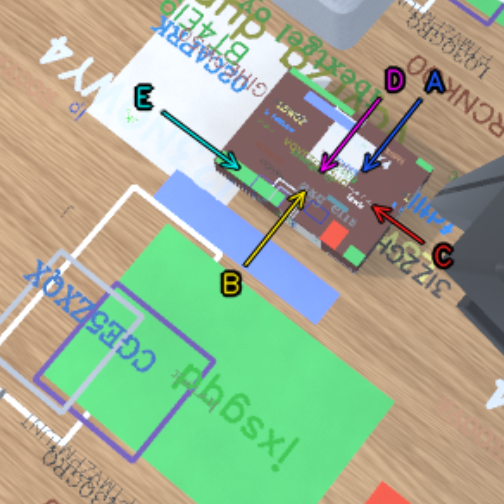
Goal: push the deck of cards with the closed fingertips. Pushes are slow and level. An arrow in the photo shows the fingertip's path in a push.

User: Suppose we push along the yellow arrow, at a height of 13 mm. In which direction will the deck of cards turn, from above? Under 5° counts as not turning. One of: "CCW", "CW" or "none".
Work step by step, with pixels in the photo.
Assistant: The push goes from [245, 264] to [303, 192].
In the photo, it goes mostly up.
The center of mass is at [323, 169].
The push's line passes through the center of mass.
Pushing up, through the center of mass, slides it with almost no turn.
Answer: none
